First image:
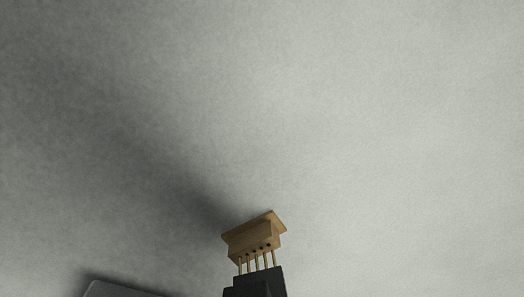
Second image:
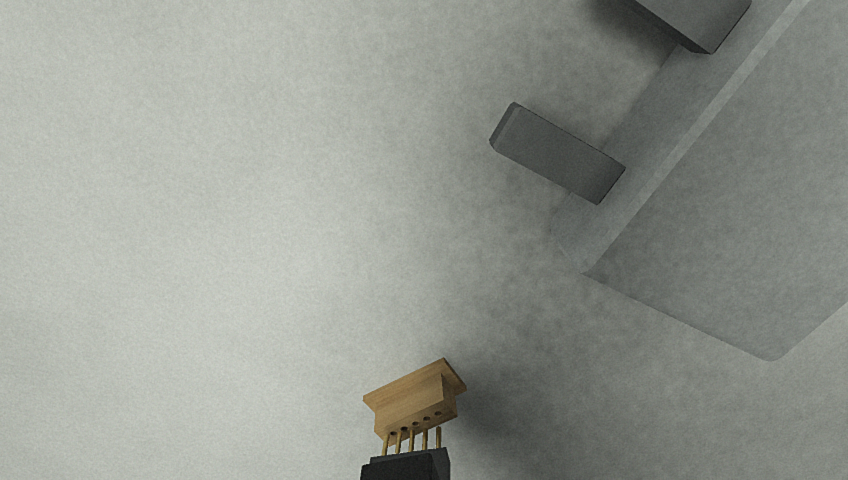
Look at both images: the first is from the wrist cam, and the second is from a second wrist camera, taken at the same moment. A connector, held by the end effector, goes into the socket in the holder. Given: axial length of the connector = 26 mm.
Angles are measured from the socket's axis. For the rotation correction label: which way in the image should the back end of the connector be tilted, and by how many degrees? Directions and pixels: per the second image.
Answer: Right, 4.6°
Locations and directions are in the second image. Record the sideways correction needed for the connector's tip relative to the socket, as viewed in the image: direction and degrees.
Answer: Left, 4.6°
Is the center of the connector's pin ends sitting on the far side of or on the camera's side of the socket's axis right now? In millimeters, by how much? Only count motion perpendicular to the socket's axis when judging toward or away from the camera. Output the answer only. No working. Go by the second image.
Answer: 0.4 mm to the far side
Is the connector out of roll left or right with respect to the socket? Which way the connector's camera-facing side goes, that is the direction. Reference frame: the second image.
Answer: Right
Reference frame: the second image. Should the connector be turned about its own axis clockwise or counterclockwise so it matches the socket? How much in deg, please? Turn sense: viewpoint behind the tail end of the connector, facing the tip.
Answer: 18.2° counterclockwise
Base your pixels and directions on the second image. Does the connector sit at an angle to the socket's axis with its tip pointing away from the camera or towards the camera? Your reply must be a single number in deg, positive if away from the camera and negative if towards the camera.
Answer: 6.9
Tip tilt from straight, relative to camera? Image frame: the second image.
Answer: 6.9° away from the camera.
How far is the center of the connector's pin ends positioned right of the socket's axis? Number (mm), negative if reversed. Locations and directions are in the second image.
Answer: -0.6
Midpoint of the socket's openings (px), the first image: (254, 251)
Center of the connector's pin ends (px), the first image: (256, 254)
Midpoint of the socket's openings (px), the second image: (415, 424)
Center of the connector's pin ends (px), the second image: (412, 431)
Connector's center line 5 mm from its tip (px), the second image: (410, 453)
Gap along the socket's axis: 1.4 mm
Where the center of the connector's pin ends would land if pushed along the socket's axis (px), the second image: (412, 425)
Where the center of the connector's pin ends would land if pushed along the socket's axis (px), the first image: (255, 250)
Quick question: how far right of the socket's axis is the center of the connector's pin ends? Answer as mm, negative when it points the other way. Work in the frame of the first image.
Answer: 0.6
